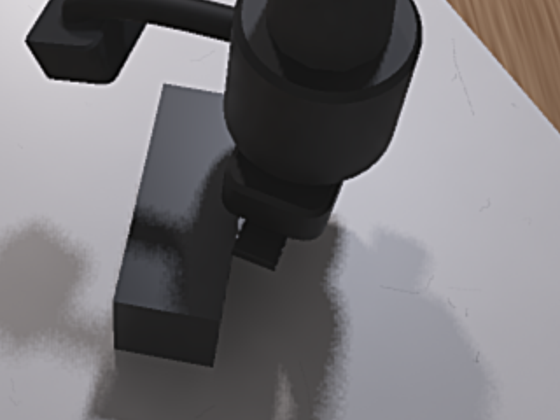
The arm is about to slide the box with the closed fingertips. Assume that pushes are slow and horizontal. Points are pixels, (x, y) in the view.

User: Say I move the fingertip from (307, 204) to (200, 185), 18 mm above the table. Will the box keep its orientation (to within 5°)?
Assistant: No

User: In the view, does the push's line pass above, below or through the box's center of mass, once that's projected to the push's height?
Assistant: Above it
